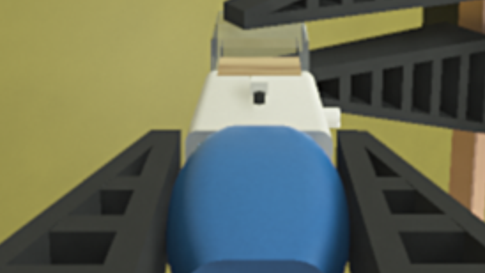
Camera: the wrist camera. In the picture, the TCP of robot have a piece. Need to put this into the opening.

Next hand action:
It's lined up and straight, so guide it straight in.

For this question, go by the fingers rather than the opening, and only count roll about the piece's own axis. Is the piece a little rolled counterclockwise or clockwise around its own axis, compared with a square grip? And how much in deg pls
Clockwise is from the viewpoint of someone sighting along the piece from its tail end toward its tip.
0 deg
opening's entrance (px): (259, 64)
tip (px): (259, 72)
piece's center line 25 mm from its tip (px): (259, 121)
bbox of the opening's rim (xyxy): [220, 47, 299, 80]
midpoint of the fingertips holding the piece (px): (258, 161)
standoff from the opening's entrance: 4.8 mm
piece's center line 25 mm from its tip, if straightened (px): (259, 121)
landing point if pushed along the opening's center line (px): (259, 64)
